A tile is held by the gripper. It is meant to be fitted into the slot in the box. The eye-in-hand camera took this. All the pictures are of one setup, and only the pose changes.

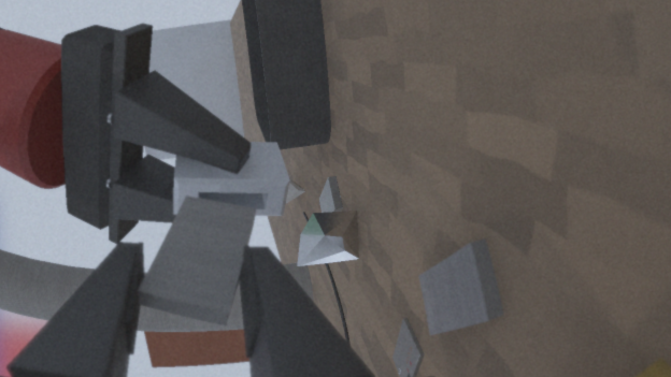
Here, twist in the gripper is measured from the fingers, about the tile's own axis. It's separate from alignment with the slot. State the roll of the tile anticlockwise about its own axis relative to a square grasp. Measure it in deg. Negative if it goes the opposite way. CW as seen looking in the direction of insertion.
0

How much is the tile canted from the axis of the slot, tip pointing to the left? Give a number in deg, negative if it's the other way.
-15

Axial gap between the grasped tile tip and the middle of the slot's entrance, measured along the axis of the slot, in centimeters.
1.32 cm

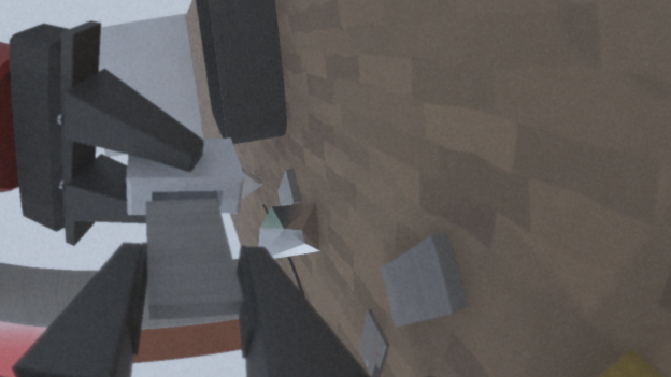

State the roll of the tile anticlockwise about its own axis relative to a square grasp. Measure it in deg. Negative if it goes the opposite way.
0

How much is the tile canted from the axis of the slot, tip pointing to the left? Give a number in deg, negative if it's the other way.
+1

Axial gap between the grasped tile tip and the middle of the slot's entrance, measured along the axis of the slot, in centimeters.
1.07 cm

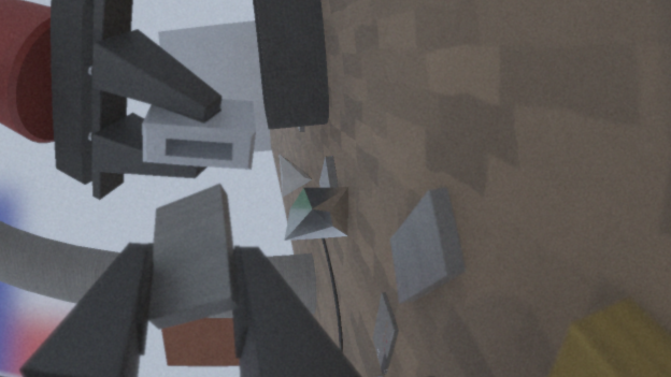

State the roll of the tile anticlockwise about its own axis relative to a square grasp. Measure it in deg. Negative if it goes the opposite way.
+30

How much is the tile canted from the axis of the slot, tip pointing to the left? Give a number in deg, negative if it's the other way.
+7

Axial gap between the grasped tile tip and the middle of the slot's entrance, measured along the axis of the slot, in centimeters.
2.54 cm

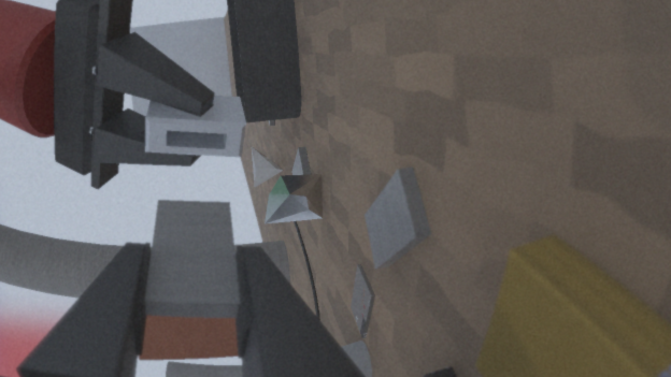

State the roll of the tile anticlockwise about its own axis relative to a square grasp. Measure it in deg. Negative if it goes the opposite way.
0

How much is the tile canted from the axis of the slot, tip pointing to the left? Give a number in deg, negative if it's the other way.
0

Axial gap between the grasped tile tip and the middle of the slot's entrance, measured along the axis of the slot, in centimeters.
4.64 cm

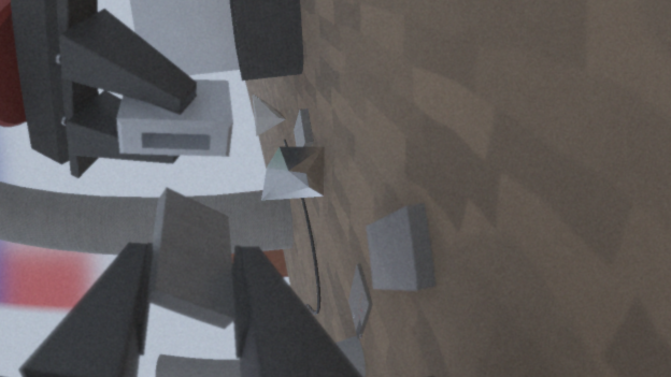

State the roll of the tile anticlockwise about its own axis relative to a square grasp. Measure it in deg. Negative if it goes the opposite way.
-28

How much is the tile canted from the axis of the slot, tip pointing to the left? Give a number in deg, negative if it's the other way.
0

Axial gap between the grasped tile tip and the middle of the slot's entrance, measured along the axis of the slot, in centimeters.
2.67 cm

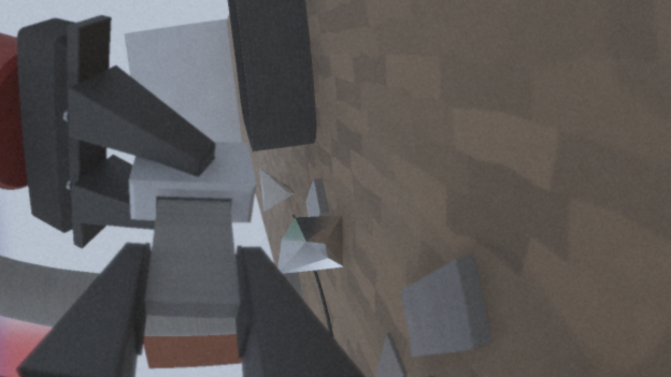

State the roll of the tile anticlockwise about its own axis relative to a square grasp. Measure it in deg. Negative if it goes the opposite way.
0

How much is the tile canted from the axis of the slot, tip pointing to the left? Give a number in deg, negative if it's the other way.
0

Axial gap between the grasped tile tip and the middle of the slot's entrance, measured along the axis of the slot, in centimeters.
0.08 cm

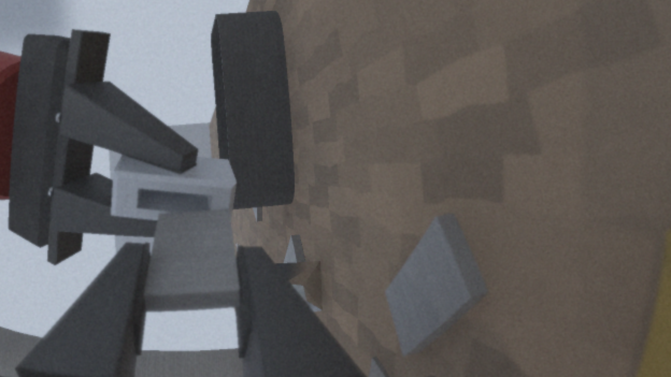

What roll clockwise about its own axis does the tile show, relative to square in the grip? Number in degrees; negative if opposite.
-8

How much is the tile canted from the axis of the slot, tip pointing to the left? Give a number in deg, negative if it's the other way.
-2

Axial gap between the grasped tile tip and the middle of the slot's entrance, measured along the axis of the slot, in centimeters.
0.25 cm

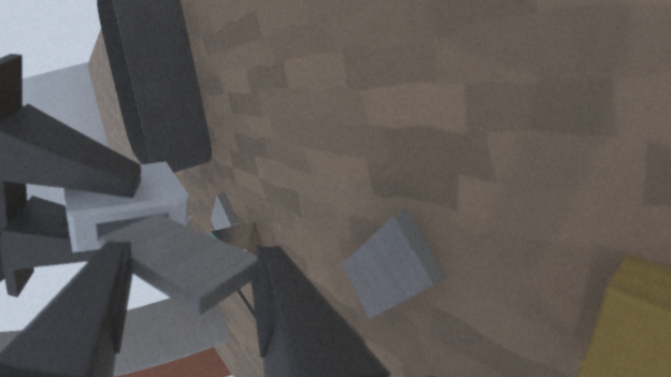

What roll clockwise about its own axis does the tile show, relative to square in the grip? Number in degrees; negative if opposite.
-7

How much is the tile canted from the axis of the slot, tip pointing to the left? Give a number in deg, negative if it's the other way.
+26

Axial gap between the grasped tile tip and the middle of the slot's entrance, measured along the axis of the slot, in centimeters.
0.56 cm
